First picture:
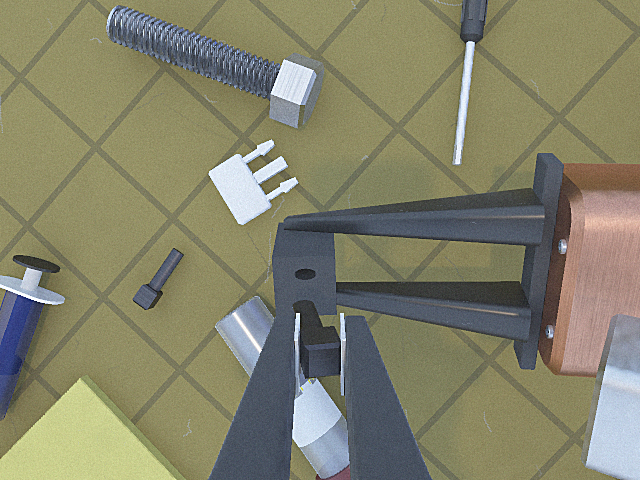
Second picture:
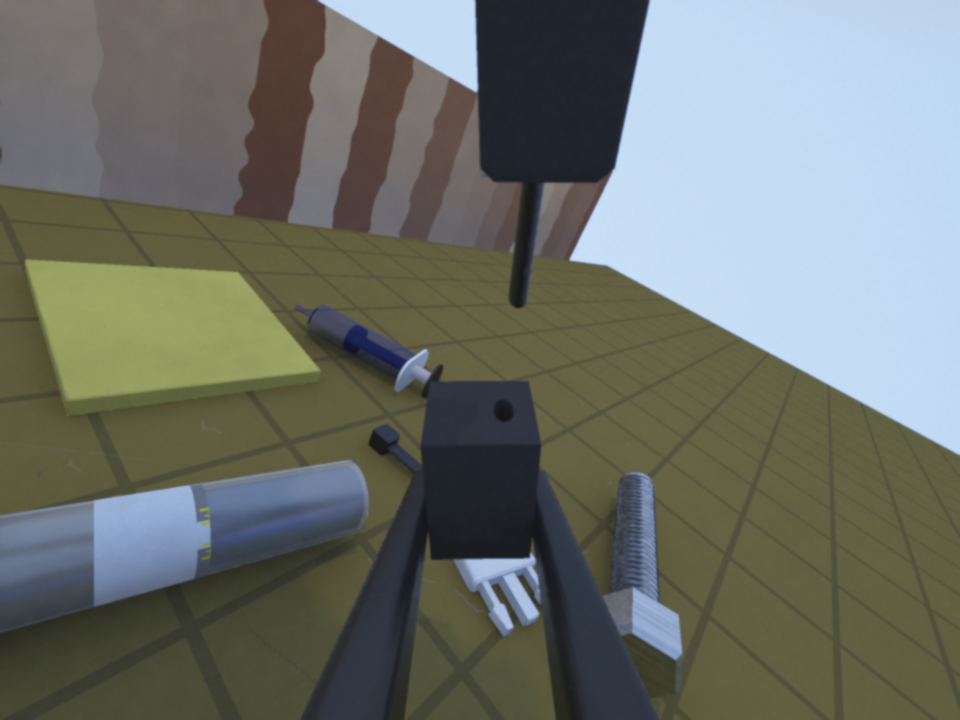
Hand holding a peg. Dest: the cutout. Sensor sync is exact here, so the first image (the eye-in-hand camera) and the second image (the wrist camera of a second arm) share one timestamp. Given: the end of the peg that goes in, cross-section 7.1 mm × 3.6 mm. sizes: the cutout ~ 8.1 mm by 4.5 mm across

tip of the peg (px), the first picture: (303, 305)
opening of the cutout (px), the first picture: (305, 274)
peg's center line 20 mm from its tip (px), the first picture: (313, 334)
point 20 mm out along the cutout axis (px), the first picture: (303, 300)
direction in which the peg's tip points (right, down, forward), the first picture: [-0.18, -0.31, 0.93]
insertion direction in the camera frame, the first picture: [0.00, -0.37, 0.93]
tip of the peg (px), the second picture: (517, 297)
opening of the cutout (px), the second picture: (503, 410)
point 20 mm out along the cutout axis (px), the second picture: (506, 330)
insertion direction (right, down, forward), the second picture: [0.00, 0.85, 0.52]
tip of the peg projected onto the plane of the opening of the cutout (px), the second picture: (511, 410)
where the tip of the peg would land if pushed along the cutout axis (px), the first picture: (305, 269)
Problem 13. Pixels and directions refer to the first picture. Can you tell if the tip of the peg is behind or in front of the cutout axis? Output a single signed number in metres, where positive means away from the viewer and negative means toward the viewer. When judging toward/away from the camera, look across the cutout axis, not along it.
-0.002
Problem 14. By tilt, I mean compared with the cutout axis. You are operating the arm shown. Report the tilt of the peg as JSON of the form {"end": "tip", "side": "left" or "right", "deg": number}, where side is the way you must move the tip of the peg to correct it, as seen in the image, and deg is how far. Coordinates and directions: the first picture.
{"end": "tip", "side": "right", "deg": 10}
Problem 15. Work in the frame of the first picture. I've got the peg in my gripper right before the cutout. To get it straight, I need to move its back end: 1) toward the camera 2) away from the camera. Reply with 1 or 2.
2
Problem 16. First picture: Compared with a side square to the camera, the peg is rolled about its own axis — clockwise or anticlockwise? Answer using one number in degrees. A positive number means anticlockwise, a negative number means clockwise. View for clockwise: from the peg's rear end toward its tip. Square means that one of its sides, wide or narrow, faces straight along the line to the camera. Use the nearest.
-17
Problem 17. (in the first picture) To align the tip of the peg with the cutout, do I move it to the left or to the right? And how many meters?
0.000 m
